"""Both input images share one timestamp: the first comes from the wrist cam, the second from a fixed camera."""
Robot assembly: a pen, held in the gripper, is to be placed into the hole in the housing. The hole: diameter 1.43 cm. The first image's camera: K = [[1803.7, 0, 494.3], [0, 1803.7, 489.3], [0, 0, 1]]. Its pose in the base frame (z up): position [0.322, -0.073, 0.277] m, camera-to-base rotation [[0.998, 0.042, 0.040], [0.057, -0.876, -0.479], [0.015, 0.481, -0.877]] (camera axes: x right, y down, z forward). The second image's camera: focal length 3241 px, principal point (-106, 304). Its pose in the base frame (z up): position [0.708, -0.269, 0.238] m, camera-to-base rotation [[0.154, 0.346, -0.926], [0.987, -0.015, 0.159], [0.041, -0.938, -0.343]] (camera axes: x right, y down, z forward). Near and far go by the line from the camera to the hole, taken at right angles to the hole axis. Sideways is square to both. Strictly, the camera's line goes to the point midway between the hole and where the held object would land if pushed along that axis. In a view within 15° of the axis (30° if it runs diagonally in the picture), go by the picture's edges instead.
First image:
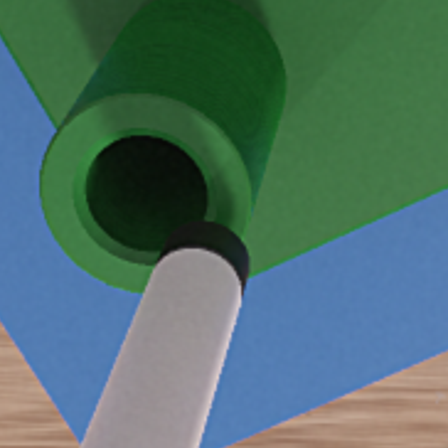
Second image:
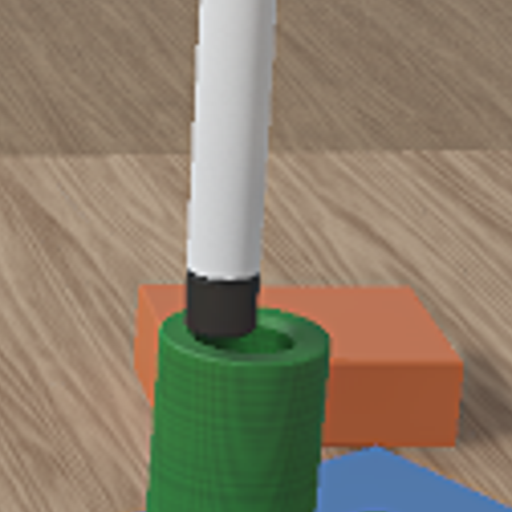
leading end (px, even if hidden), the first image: (207, 259)
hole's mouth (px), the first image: (145, 197)
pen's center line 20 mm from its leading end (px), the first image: (181, 331)
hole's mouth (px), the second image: (245, 332)
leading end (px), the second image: (220, 329)
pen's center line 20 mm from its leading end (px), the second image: (227, 193)
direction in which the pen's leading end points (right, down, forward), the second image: [-0.02, 0.94, 0.34]
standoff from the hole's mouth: 3.4 mm
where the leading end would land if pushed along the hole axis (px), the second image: (218, 352)
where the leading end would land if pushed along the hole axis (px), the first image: (210, 248)
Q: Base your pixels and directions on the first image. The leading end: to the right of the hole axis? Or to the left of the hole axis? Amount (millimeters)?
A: 9.1 mm right
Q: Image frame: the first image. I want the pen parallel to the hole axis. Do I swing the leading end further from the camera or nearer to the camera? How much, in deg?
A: 1° further
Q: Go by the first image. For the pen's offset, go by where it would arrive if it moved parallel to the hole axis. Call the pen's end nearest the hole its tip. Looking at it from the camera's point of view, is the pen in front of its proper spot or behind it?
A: behind
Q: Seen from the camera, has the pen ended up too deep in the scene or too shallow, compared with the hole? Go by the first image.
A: Too deep
